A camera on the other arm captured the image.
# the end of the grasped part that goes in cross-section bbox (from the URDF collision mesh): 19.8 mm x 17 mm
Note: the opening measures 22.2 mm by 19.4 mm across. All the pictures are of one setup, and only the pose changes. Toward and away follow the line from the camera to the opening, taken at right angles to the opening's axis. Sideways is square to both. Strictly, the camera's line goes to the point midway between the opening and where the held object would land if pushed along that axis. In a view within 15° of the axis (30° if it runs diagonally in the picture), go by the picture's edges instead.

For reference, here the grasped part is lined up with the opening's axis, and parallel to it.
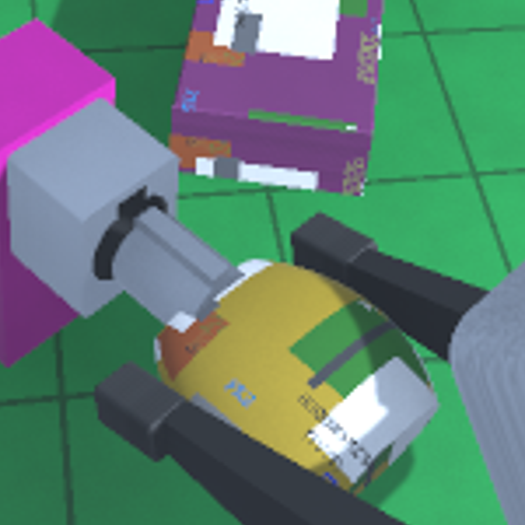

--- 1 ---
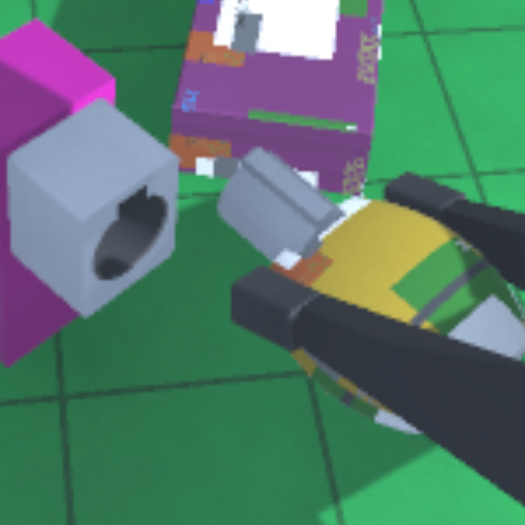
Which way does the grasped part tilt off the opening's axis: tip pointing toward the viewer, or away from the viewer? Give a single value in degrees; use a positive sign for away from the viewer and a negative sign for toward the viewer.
-3
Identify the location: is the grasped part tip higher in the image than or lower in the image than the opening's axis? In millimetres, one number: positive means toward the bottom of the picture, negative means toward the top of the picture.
-22.9
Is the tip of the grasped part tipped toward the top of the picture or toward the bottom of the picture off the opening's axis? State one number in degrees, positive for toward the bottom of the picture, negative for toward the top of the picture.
-2
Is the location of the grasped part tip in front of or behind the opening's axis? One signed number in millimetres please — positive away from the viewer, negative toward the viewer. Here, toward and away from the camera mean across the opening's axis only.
11.8
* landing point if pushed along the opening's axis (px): x=221, y=165
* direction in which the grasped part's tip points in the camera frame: [-0.73, -0.55, 0.42]

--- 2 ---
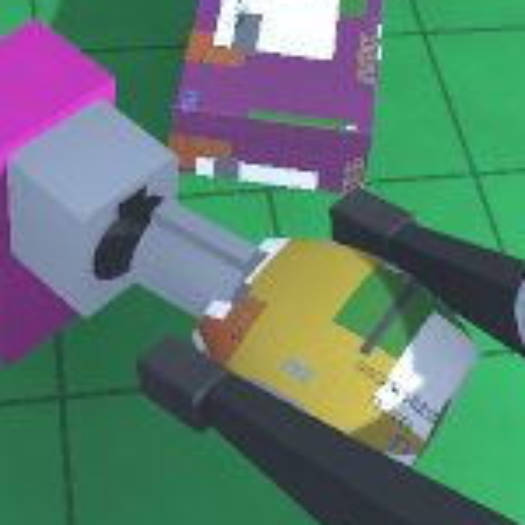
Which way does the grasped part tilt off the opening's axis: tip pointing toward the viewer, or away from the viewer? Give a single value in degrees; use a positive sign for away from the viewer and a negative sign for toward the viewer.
-7
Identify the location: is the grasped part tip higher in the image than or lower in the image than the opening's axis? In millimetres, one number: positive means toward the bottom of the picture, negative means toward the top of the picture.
-2.4
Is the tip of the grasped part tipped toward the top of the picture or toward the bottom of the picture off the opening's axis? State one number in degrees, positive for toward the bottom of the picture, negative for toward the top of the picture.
9
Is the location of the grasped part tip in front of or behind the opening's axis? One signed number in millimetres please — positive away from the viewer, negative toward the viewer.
-5.2
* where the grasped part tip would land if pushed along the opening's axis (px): x=129, y=220
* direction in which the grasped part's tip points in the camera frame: [-0.86, -0.41, 0.31]

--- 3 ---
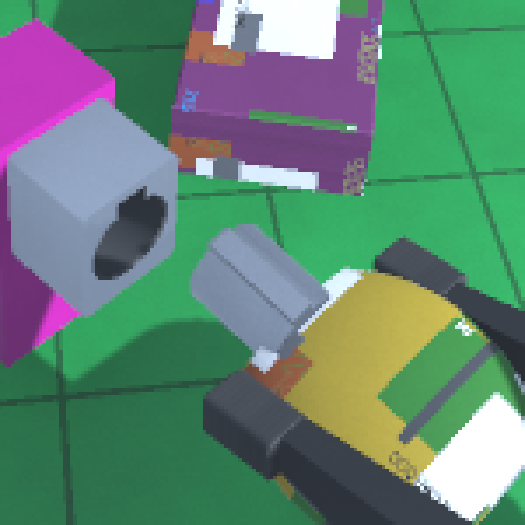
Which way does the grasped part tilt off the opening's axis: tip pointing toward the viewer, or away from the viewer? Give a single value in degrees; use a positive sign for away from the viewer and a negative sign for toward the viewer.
-5
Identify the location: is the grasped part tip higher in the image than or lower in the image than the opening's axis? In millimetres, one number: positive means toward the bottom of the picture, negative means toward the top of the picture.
-8.0
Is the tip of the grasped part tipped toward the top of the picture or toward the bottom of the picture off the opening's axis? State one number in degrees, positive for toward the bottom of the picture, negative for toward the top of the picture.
-4
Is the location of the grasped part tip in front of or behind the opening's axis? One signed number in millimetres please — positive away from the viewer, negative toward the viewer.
-14.2
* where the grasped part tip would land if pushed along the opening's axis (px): x=131, y=184
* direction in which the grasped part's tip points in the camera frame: [-0.72, -0.58, 0.39]
